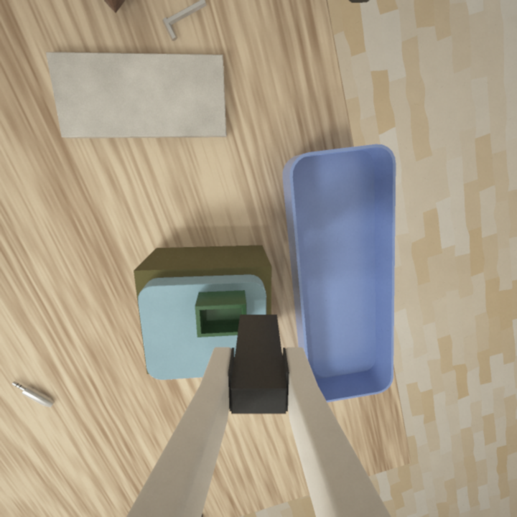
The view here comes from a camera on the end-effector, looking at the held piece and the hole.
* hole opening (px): (221, 321)
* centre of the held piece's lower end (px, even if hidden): (258, 323)
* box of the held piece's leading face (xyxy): [241, 314, 275, 331]
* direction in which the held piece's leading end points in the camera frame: [0.00, -0.28, 0.96]
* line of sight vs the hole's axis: 27.9 degrees
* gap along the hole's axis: 7.7 mm
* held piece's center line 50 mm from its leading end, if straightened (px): (268, 374)
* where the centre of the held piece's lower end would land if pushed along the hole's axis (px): (257, 317)
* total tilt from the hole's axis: 5.2 degrees
